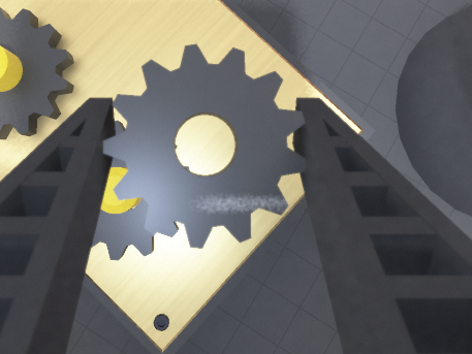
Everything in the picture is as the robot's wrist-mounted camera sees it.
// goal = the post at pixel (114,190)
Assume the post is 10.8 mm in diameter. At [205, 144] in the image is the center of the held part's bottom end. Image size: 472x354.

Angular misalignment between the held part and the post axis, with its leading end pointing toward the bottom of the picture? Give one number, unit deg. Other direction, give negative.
-2.2

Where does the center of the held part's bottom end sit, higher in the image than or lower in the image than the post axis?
higher

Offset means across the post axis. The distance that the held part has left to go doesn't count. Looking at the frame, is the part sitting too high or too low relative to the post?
Too high

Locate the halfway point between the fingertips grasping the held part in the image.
[204, 120]

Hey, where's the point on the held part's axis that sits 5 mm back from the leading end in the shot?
[205, 144]

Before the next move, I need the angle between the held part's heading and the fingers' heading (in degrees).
33.7

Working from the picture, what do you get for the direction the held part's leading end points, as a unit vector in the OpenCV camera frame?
[-0.02, 0.10, 0.99]

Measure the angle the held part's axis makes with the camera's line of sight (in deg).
1.3

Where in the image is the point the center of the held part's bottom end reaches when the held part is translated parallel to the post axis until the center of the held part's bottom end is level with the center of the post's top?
[204, 150]
